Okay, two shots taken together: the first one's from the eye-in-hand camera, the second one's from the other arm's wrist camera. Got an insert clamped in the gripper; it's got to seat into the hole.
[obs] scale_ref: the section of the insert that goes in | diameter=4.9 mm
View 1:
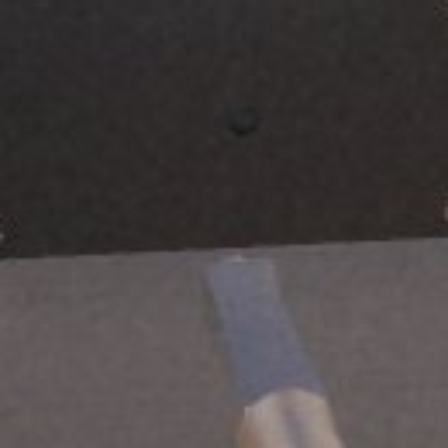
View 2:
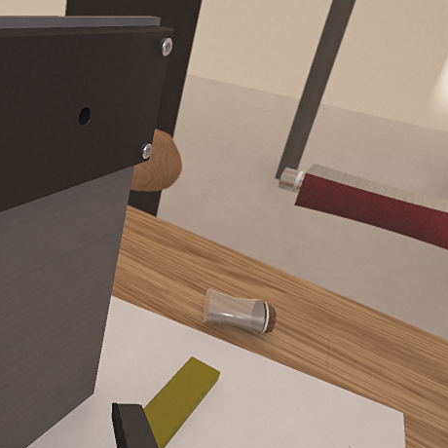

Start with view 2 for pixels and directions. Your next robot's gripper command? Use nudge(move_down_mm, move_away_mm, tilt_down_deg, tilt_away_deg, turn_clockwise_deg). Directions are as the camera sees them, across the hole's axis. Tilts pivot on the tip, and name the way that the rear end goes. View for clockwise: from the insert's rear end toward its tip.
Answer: nudge(0.7, 3.6, 2, -7, 0)
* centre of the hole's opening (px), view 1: (243, 122)
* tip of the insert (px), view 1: (231, 272)
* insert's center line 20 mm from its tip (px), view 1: (256, 346)
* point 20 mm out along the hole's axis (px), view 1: (246, 166)
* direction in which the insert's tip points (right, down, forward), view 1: [-0.24, -0.28, 0.93]
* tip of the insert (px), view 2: (282, 177)
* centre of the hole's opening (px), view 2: (85, 116)
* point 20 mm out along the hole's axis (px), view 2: (139, 134)
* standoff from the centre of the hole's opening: 61.4 mm
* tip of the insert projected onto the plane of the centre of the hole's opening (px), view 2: (78, 111)
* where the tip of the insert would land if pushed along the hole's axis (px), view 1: (223, 113)
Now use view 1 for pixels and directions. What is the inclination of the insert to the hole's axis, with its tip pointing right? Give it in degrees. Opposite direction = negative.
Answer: -7
